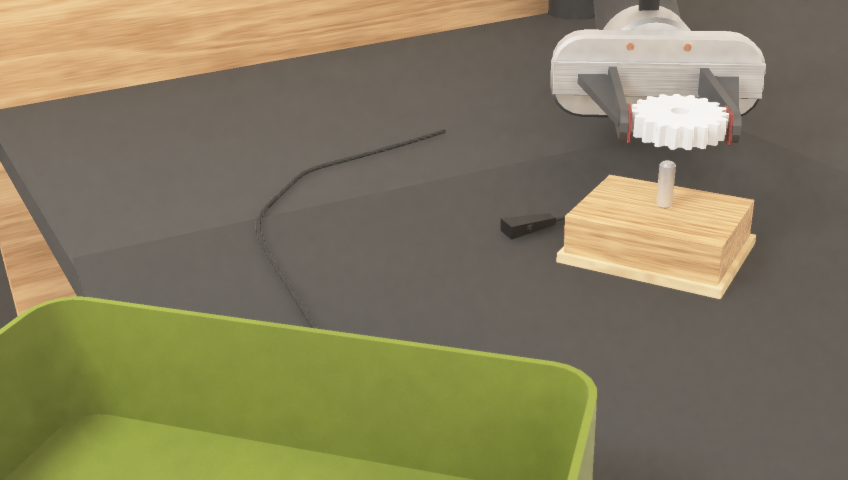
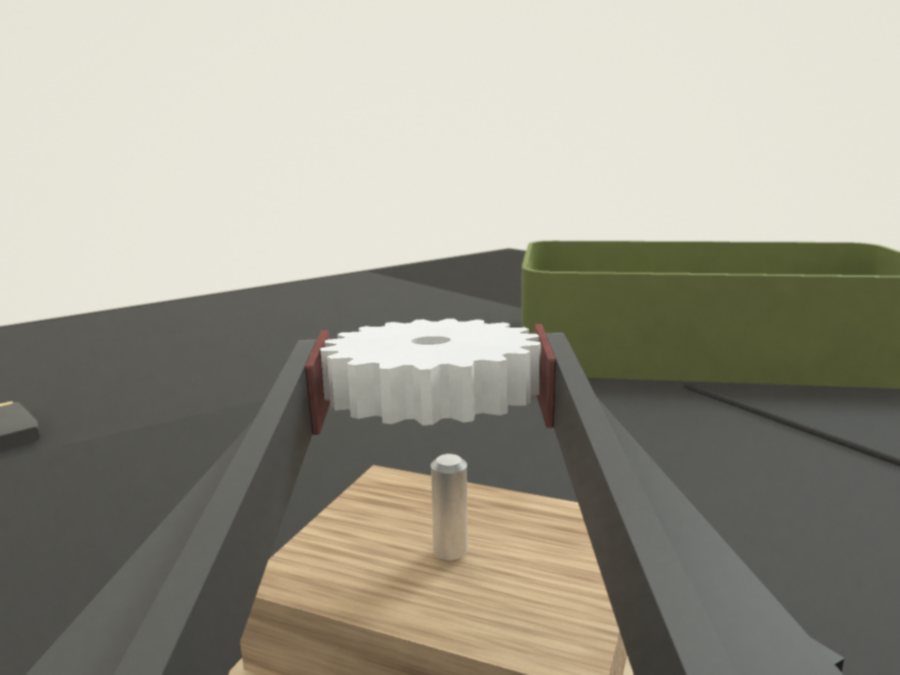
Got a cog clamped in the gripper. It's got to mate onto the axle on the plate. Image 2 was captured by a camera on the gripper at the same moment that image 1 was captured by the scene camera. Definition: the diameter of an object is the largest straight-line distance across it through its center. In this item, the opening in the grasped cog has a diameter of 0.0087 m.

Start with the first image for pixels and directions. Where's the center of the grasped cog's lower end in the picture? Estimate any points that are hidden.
(677, 130)
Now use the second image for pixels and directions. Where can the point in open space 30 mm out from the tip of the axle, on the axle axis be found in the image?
(446, 330)
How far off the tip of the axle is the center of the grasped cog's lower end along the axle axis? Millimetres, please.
17.0 mm
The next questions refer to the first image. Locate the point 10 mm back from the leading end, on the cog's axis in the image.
(679, 112)
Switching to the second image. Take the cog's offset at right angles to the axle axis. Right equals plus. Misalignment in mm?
-3.2 mm
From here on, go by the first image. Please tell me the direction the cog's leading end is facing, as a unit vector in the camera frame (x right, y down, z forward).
[0.02, 0.87, 0.49]
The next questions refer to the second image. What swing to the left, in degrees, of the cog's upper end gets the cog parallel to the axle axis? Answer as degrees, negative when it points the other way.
-1
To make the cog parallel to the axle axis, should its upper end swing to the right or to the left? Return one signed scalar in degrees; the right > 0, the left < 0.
+1
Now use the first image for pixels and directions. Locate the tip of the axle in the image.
(667, 162)
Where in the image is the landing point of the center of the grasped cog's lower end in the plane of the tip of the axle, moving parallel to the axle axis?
(674, 162)
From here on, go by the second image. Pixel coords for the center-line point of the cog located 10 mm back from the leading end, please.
(431, 343)
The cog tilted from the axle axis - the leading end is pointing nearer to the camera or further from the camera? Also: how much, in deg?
4 degrees nearer
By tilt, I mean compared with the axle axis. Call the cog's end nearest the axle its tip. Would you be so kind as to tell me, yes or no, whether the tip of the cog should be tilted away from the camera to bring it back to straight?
Yes
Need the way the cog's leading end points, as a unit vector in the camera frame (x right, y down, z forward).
[0.03, 0.98, 0.21]
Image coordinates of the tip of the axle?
(448, 459)
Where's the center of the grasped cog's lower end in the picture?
(432, 387)
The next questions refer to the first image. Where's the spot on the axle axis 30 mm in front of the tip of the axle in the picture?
(672, 105)
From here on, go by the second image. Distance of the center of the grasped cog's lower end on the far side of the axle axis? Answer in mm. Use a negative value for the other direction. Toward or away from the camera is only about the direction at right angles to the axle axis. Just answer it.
+0.5
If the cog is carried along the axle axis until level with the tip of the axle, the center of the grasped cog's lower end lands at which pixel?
(434, 459)
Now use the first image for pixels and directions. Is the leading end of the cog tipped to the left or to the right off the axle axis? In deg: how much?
1 degree left
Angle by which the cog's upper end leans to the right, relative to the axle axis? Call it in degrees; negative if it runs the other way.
+1
